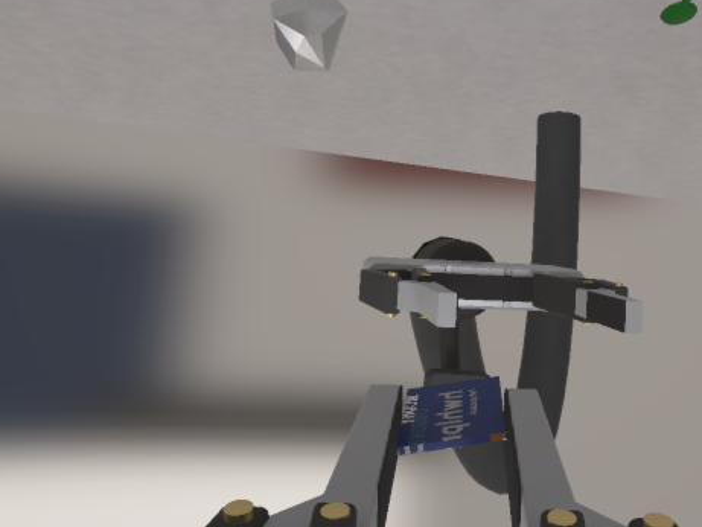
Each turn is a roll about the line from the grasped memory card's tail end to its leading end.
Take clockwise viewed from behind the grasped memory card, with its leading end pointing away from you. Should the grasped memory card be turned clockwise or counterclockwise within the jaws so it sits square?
clockwise
